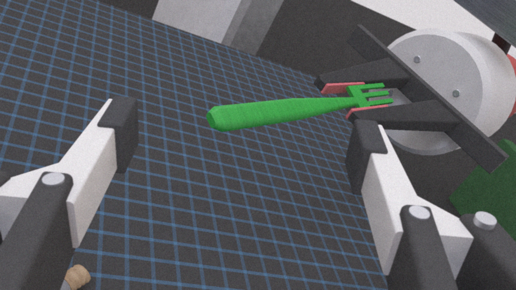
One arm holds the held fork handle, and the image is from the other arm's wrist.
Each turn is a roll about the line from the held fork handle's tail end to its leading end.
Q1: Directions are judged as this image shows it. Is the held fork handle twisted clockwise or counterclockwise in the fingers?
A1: clockwise
